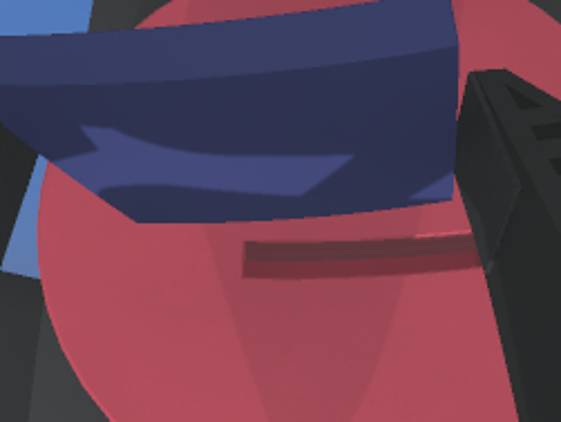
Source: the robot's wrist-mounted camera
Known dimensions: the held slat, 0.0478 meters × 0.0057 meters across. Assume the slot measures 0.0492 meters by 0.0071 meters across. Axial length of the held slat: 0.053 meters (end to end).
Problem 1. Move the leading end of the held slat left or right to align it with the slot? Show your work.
Leading end at [290, 202], slot at [379, 256]
Gap along the axis ≈ 27.6 mm
Pushed straight in, it lands at [281, 238]
Its miss has a component of 97.4 px left
Scale that way ≈ 5.46 px/mm
Offset = 97.4 / 5.46 = 17.8 mm
Final answer: Right

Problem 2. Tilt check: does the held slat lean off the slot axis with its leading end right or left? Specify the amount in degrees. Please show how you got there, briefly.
Leading end at [290, 202]
50 mm back along its center line: [192, 63]
If it were straight, that would be at [321, 59]
The difference has a component of 129.7 px left
At about 10.98 px/mm, that's 129.7 / 10.98 = 11.8 mm
Its back end leans asin(11.8 / 50) = 14° that way, so its leading end points right
Final answer: Right, 14°

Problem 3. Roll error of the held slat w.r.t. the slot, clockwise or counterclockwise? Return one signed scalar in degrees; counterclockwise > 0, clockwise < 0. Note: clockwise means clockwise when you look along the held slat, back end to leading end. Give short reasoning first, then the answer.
Across its leading end, its midline runs from [139, 207] to [450, 183]
Matched to the slot, that would run from [139, 204] to [450, 185]
So it's rolled about 1° counterclockwise
Final answer: 1

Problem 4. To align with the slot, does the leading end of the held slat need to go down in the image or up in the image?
Down
